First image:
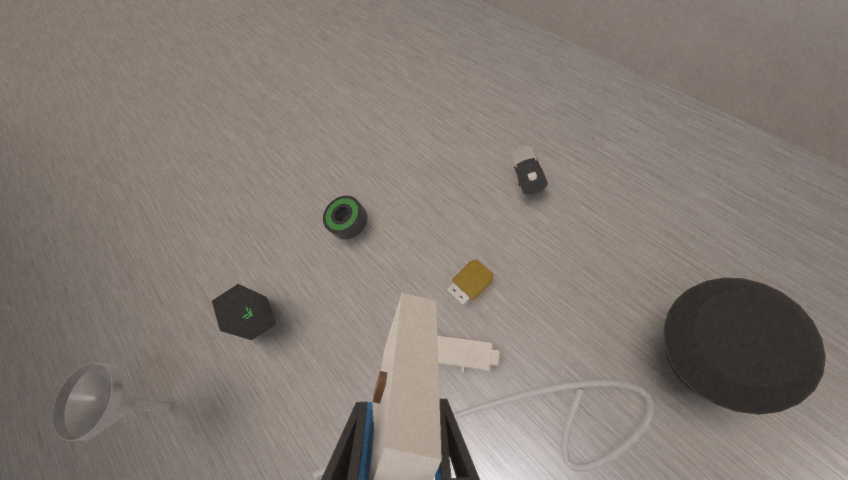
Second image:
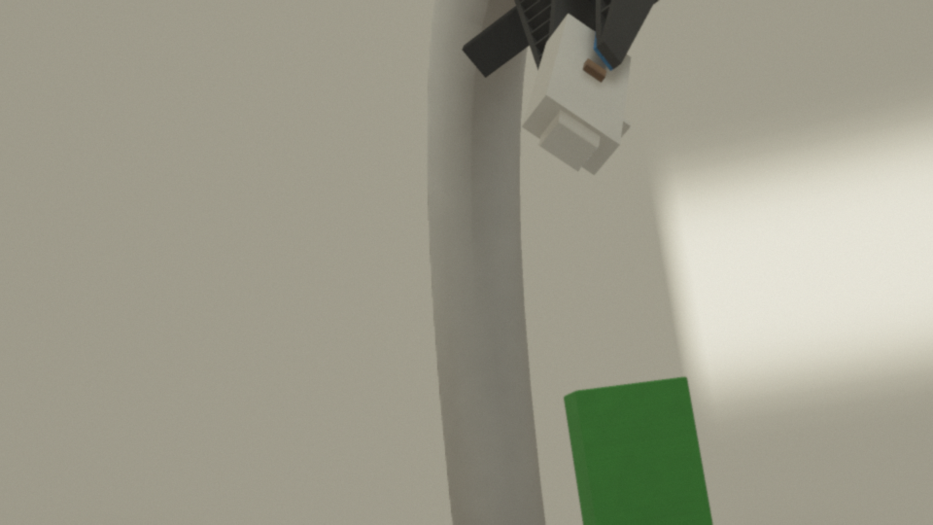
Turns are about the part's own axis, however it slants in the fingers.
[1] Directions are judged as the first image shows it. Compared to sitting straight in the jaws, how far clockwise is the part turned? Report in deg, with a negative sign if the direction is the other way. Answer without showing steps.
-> +17
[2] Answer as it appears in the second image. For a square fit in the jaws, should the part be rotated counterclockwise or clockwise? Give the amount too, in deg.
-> Clockwise, 17 deg
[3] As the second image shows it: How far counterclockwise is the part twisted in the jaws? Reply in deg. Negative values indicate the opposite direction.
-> +17
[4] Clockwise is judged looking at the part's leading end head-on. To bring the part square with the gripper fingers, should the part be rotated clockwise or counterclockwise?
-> Clockwise
